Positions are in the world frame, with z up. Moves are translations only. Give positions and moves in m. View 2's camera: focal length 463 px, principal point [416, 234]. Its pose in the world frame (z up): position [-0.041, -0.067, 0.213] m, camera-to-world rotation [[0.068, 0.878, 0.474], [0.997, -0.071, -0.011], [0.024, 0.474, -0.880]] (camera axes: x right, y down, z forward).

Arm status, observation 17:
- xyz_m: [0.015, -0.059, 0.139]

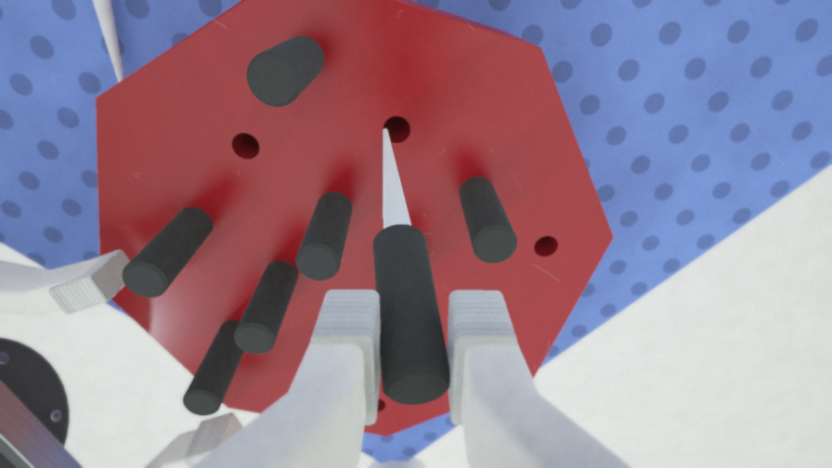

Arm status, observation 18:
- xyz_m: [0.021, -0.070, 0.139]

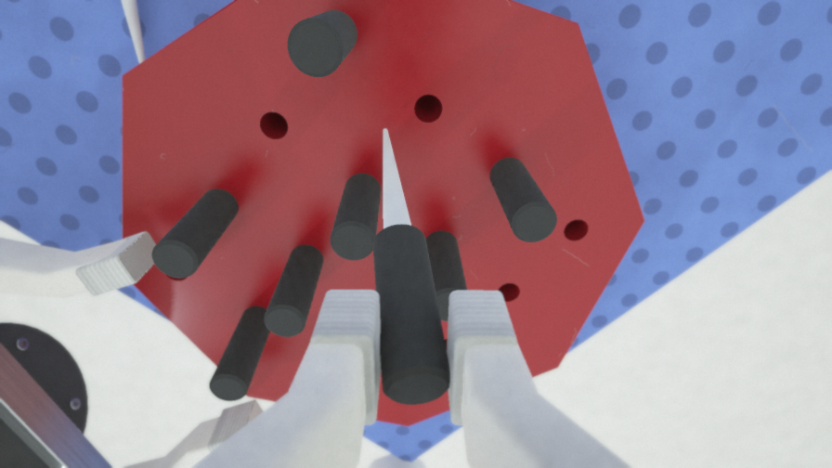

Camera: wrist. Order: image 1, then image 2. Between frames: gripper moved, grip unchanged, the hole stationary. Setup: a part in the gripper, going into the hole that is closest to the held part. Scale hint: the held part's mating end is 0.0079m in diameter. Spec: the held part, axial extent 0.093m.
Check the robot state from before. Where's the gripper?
[0.021, -0.070, 0.139]
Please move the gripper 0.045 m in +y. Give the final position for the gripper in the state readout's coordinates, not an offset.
[0.021, -0.025, 0.139]
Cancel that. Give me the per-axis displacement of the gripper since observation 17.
[0.006, -0.011, 0.000]
